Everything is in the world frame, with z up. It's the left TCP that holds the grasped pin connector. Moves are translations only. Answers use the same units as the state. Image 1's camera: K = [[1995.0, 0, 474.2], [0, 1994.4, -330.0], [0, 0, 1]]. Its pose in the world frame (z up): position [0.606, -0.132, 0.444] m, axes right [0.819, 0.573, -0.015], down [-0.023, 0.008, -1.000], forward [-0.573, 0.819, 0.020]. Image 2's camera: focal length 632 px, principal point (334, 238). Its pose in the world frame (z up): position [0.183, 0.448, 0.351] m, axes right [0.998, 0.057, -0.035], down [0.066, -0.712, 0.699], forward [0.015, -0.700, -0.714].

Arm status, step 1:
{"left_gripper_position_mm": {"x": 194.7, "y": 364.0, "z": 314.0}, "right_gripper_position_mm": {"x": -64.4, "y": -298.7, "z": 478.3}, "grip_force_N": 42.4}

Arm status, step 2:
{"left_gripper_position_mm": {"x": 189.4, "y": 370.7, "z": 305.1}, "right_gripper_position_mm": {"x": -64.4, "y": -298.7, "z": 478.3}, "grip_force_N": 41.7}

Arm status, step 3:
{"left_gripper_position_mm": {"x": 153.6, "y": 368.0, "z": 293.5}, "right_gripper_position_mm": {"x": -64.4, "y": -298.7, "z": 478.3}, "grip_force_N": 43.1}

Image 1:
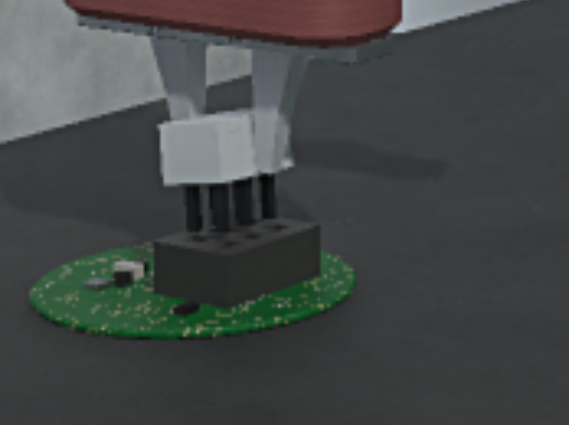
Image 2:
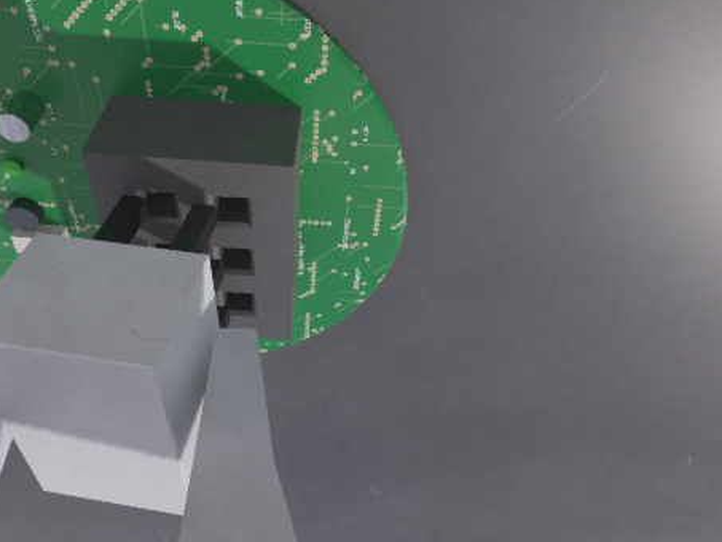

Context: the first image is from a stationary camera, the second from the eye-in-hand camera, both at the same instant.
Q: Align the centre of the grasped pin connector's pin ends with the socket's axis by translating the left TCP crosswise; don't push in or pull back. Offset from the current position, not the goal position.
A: {"x": 3.1, "y": -1.2, "z": 0.0}
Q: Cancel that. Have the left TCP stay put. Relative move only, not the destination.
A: {"x": 0.0, "y": 0.0, "z": 0.0}
